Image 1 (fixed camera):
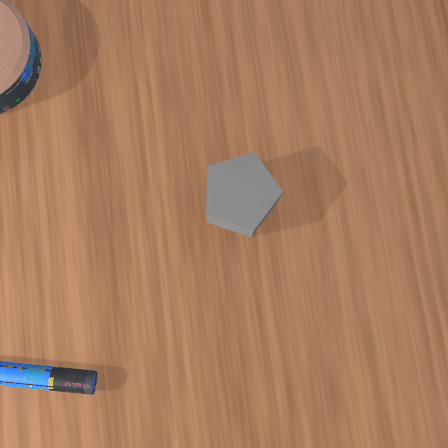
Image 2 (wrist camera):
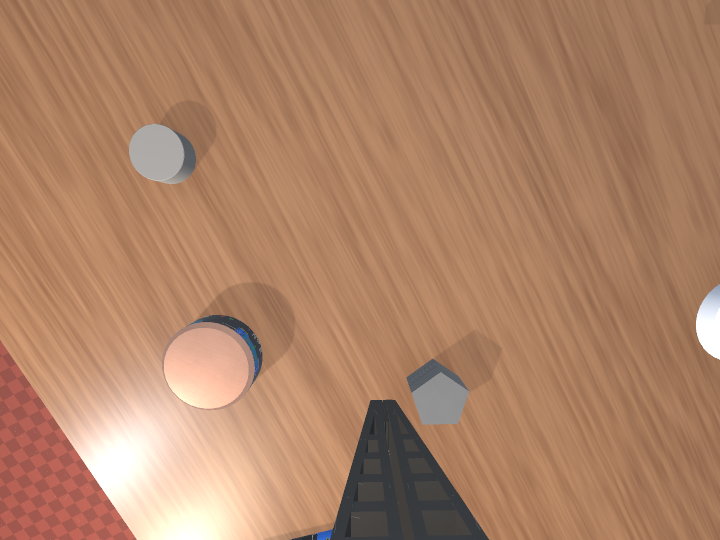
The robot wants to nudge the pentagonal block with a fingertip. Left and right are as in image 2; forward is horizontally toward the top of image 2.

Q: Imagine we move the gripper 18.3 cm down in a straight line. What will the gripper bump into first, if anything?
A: Nothing
